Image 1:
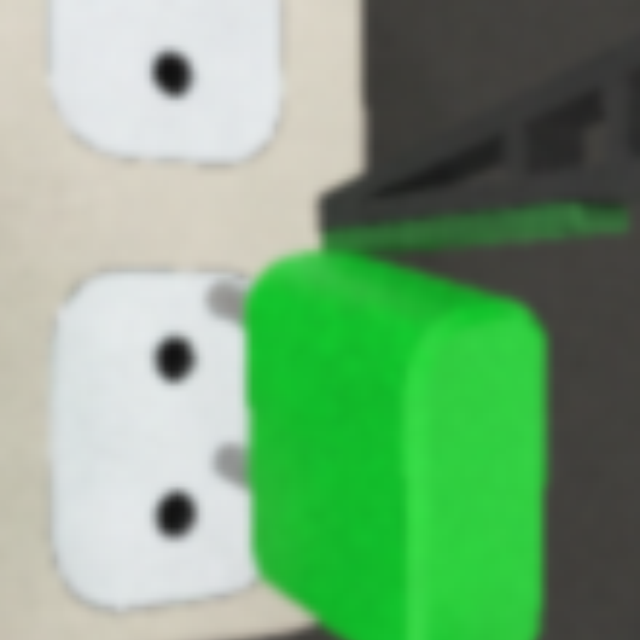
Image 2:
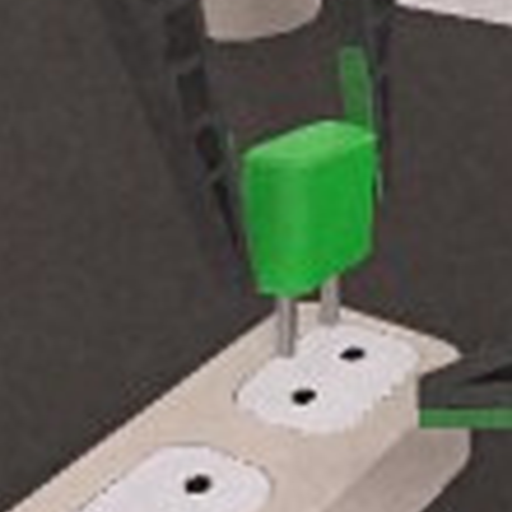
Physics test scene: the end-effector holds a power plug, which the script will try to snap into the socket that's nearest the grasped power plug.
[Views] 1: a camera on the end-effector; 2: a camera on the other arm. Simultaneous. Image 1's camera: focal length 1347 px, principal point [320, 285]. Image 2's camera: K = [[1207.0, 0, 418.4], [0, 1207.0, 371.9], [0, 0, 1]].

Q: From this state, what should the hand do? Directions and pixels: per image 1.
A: Swing the power plug's rear end 13° up in the image, pivoting on its tip. Turn it 10° clockwise, as seen from its rear end. Move the power plug 7 mm down in the image and 3 mm away from the camera. Then guide it straight in.
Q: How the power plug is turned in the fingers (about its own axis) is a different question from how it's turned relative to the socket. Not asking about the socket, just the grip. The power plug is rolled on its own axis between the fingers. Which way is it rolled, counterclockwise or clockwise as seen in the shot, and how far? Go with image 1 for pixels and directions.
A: Counterclockwise, 10°
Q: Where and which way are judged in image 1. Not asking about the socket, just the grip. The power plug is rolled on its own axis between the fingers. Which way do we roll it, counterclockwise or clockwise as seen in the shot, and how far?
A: Clockwise, 10°
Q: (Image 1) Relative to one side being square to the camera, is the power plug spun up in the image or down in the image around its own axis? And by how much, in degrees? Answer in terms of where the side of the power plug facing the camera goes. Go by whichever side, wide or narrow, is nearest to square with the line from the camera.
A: down, 34°
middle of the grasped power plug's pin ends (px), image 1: [223, 378]
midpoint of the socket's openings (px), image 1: [175, 436]
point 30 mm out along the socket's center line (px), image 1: [314, 454]
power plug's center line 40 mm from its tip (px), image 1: [450, 492]
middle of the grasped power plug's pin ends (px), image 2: [308, 339]
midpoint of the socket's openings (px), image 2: [328, 375]
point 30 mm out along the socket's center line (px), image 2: [313, 264]
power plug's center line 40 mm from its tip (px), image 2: [312, 163]
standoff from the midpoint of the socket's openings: 15 mm
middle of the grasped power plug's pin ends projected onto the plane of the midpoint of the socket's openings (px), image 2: [316, 394]
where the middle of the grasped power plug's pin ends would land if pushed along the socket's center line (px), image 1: [158, 375]
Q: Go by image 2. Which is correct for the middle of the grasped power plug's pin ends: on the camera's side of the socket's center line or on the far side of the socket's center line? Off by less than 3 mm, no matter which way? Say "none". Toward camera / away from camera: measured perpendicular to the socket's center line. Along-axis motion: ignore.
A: camera's side
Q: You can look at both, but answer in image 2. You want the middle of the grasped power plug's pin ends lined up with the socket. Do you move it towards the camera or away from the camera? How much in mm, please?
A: away, 7 mm
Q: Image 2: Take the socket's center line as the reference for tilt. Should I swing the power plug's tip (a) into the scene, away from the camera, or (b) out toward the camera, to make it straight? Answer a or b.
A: a
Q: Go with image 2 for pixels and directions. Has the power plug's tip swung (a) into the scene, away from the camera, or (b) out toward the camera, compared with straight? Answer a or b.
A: b
